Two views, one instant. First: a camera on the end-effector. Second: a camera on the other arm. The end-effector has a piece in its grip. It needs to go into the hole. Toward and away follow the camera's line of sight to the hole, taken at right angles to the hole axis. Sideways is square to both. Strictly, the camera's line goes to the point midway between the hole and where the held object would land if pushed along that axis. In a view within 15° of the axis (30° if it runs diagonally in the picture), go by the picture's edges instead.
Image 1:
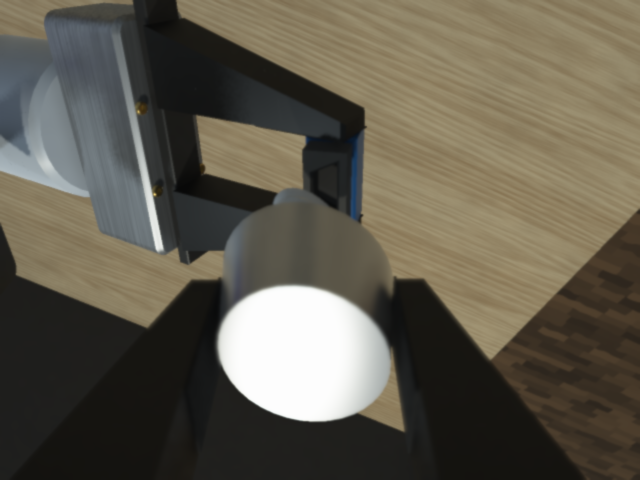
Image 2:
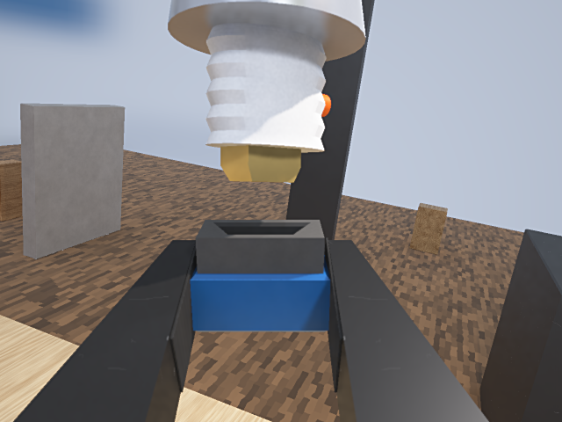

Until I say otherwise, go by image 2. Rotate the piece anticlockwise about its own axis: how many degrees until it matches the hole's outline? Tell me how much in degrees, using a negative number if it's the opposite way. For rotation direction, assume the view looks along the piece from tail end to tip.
-32
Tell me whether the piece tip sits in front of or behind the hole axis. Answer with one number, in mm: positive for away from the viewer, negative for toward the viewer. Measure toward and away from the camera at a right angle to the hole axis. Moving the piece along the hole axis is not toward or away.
-1.1
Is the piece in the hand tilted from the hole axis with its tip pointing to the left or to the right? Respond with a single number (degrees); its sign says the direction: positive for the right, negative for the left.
-1
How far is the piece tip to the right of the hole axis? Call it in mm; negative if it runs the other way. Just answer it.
+1.6
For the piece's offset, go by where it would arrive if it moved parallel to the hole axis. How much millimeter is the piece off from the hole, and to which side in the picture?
1.6 mm to the right
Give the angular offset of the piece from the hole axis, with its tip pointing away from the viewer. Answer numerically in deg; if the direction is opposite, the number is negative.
-13
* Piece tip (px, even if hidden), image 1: [312, 216]
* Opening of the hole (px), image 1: [324, 195]
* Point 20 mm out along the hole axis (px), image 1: [308, 225]
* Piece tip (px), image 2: [267, 181]
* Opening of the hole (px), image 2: [261, 228]
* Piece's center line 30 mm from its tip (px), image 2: [269, 52]
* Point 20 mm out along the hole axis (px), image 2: [260, 146]
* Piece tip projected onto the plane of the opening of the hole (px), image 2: [267, 229]
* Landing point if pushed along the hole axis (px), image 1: [321, 199]
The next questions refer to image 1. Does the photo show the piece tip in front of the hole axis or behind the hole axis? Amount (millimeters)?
Behind, 1.9 mm
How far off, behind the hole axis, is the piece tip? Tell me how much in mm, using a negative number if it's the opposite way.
+1.9
